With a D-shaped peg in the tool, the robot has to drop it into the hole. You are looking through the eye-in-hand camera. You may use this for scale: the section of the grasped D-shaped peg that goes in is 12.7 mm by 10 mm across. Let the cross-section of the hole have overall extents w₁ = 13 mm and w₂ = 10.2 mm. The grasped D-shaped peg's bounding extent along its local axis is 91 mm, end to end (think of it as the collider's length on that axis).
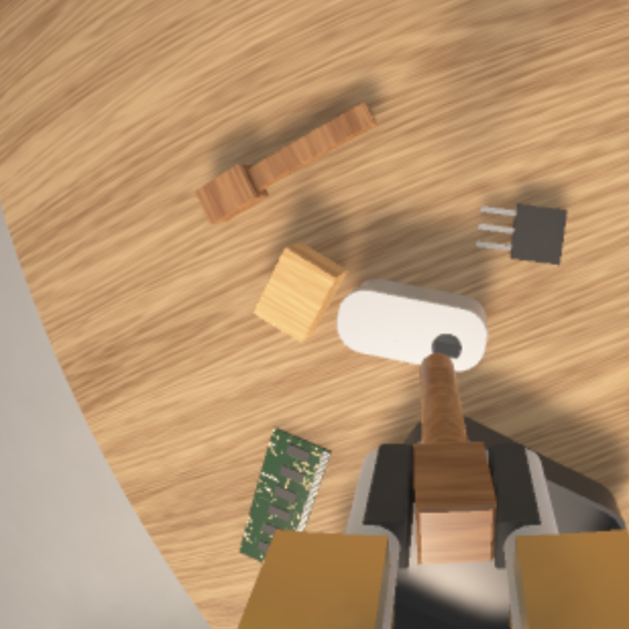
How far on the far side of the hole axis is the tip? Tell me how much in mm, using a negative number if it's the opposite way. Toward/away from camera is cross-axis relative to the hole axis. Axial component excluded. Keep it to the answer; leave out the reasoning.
-2.3
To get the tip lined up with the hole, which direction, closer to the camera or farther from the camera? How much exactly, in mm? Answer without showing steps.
Farther, 2.3 mm
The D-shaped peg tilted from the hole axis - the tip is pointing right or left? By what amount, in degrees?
Left, 8 degrees
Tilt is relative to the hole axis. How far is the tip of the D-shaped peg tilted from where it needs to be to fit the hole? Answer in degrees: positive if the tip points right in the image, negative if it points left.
-8°
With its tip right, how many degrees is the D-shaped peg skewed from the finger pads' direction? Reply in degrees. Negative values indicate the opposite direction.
-4
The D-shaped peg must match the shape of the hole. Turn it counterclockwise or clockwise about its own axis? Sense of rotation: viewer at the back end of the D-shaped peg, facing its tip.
Clockwise
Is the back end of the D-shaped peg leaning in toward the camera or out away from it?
away
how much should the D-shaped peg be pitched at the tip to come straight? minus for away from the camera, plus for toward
-6°
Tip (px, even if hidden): (436, 368)
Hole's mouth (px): (446, 348)
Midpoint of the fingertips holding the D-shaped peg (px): (451, 467)
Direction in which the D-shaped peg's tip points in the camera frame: [-0.07, -0.31, 0.95]
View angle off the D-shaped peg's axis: 25 degrees
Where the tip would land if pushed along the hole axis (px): (443, 342)
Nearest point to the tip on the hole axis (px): (440, 375)
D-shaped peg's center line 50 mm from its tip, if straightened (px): (423, 422)
